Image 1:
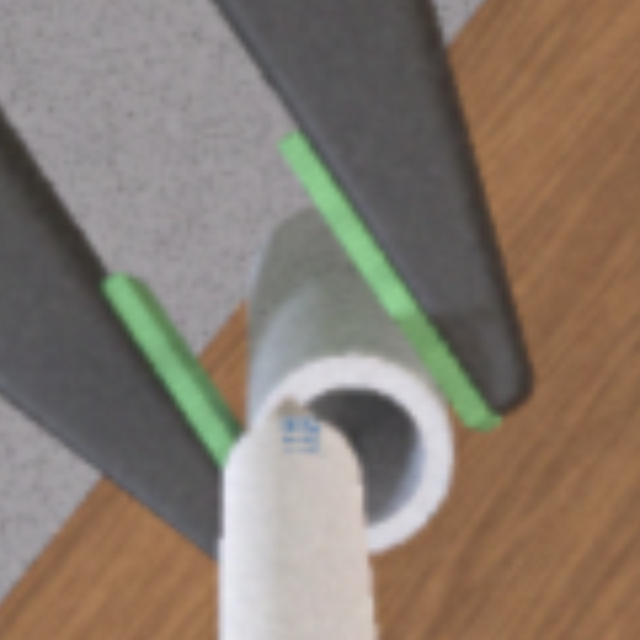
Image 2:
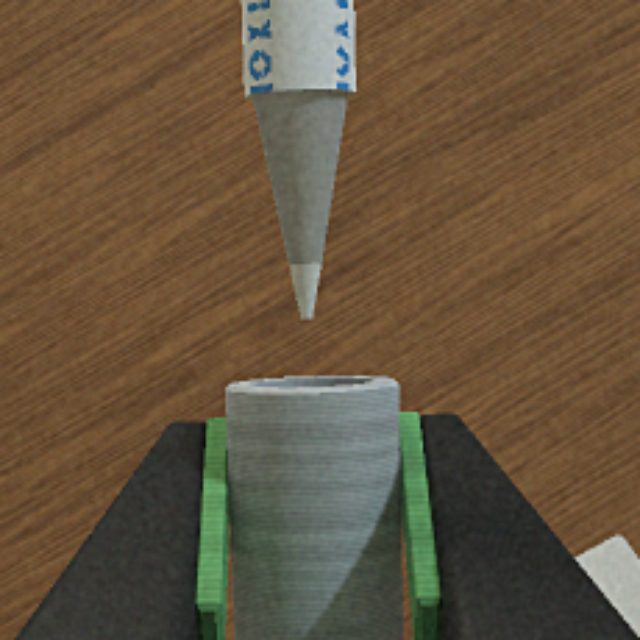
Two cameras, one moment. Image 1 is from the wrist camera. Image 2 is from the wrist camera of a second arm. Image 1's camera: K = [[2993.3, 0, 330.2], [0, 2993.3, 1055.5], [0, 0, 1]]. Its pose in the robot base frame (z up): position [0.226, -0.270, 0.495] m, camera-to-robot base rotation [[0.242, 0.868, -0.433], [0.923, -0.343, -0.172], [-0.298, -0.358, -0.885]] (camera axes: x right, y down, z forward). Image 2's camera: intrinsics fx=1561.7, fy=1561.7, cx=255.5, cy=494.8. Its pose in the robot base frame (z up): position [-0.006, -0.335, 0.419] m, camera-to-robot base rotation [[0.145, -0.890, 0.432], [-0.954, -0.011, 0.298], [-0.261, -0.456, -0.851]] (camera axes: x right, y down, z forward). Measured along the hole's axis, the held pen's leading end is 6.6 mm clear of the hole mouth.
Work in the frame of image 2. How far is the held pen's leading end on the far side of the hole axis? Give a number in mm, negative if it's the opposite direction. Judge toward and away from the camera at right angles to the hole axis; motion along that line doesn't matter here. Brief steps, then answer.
Image 2: leading end at x=306, y=318, hole at x=311, y=382
Image 1: leading end at x=289, y=399, hole at x=351, y=458
Let g be the gap along the axis, d the offset away from image 2's camera, and s the offset to the right in image 2
s ≈ -0.3 mm
In image 2 it looks 6.0 mm out along the axis: 1.0 g + 0.07 d = 6.0
In image 1 it looks -5.2 mm out along the axis: 0.32 g + 0.8 d + 0.51 s = -5.2
Solving: g = 6.6 mm, d = -9.0 mm
Answer: -9.0
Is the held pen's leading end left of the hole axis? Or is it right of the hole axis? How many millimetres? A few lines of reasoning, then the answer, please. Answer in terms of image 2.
Leading end at x=306, y=318, hole at x=311, y=382
Gap along the axis ≈ 6.6 mm
Pushed straight in, it lands at x=308, y=389
Its miss has a component of 3.0 px left
Scale that way ≈ 10.27 px/mm
Offset = 3.0 / 10.27 = 0.3 mm
Answer: left, 0.3 mm
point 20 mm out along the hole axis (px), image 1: x=359, y=540
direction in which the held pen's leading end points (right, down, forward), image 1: [-0.02, -0.50, 0.87]
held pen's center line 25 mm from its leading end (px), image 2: x=298, y=44
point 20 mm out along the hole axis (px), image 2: x=305, y=179
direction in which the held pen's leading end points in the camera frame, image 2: [0.03, 0.99, 0.14]
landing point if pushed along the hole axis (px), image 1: x=288, y=374
